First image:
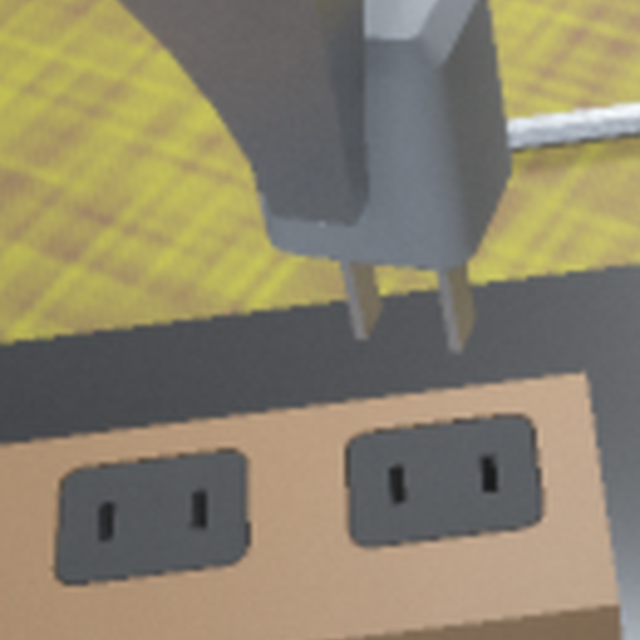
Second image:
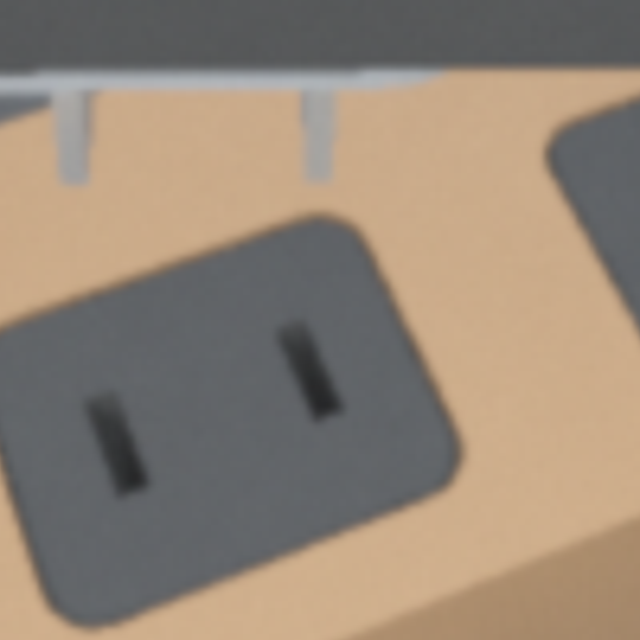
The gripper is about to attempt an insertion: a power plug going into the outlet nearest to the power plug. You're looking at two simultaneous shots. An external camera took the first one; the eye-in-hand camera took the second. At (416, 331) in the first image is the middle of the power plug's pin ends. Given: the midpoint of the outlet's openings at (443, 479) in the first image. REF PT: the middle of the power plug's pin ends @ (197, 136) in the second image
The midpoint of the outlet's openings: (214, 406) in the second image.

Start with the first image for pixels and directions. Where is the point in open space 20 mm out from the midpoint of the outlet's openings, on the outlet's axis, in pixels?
(425, 379)
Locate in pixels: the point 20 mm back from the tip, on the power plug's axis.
(393, 212)
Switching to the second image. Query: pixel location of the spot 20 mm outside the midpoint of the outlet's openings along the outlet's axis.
(201, 228)
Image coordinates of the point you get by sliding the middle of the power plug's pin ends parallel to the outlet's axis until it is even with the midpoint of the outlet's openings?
(216, 406)
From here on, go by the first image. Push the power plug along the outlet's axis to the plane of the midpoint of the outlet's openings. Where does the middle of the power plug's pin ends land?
(442, 478)
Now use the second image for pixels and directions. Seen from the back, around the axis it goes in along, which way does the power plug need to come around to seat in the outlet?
Counterclockwise
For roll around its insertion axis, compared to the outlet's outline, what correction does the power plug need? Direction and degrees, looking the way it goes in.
Counterclockwise 21°
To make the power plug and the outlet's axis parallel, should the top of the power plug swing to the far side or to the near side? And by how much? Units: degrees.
2° to the far side
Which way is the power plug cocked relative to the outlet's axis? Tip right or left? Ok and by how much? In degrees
2° left
